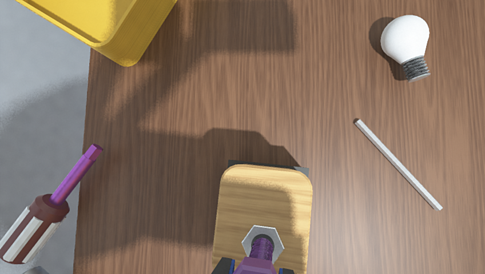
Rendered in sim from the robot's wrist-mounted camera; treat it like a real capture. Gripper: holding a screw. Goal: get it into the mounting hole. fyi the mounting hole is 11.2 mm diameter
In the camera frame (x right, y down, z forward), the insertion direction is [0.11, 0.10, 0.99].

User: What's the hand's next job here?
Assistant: Tilt the screw's rear end 2° right, pivoting on its tip. Shift the screw 0.0009 m to the near side. Then slide it straight in.
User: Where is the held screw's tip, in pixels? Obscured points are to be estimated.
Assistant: [262, 248]
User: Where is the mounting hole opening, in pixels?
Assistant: [262, 245]
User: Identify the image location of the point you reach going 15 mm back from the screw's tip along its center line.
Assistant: [260, 259]
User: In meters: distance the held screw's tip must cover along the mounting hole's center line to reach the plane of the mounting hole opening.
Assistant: 0.0003 m
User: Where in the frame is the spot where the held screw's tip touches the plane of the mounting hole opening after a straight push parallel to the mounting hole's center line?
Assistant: [262, 247]
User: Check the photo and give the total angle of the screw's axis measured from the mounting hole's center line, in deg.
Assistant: 2°
